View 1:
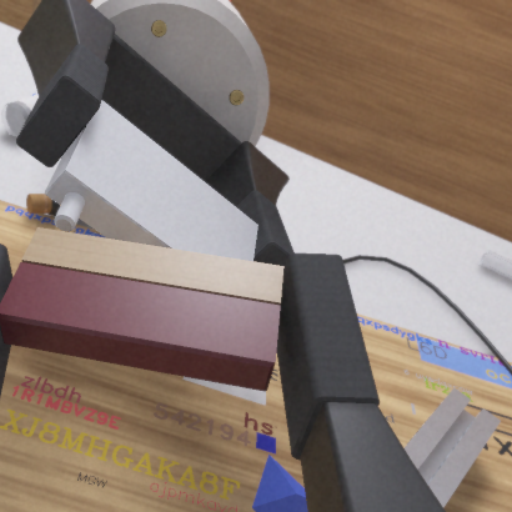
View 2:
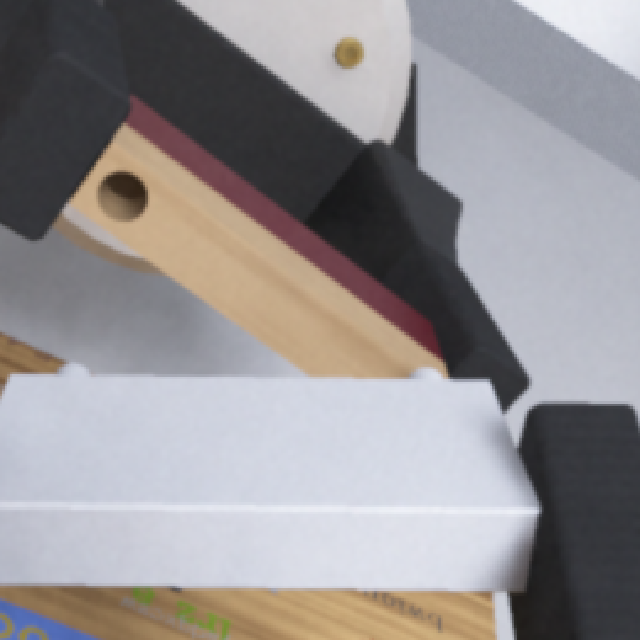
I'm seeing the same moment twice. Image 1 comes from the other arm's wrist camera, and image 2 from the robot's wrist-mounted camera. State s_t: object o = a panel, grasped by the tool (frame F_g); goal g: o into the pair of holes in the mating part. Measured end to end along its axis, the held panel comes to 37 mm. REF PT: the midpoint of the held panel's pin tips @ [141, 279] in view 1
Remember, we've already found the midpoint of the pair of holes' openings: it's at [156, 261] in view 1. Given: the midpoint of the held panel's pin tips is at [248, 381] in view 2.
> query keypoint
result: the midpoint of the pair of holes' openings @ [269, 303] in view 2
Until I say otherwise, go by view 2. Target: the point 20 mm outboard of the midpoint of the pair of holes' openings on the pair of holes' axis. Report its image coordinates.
[270, 375]
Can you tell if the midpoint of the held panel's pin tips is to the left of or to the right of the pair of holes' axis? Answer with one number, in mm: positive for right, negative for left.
-2.4
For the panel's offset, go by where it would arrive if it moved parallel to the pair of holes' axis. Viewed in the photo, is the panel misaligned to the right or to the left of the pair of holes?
Left
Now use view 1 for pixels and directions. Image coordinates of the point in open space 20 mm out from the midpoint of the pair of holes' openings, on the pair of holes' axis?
[174, 199]
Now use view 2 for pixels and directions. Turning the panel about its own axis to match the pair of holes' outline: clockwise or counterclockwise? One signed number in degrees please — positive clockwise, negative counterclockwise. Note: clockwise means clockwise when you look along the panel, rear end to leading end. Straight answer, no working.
36.7
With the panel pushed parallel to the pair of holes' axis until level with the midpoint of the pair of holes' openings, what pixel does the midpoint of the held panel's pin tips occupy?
[249, 373]
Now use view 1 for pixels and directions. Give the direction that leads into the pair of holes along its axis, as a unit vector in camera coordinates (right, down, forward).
[-0.21, 0.73, -0.65]
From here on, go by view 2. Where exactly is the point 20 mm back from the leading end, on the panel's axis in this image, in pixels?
[248, 460]
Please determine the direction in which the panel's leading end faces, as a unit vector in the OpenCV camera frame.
[0.01, -0.51, 0.86]
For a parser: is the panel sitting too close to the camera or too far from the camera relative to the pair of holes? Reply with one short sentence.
It is too far from the camera.
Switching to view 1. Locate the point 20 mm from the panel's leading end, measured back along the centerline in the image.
[159, 218]
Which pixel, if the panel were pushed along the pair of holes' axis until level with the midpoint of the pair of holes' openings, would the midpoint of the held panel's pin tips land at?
[139, 286]
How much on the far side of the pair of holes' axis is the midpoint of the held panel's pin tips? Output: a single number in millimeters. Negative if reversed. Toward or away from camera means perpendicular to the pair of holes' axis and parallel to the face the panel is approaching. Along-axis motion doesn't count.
8.7
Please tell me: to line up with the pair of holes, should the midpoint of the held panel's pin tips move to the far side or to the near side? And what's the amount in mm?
8.7 mm to the near side
